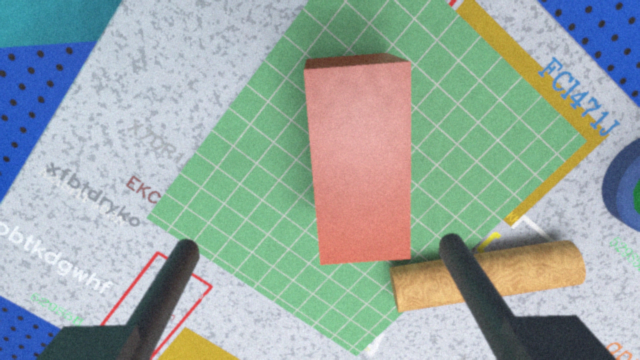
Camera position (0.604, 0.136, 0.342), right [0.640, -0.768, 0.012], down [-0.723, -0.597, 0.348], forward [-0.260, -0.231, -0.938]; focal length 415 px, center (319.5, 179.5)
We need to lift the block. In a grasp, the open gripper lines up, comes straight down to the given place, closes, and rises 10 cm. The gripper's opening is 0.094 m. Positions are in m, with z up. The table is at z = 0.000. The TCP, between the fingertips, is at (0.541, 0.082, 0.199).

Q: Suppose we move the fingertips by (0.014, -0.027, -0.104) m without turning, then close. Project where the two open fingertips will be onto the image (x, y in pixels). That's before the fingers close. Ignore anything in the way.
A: (290, 177) and (439, 174)

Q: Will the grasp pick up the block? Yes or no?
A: No
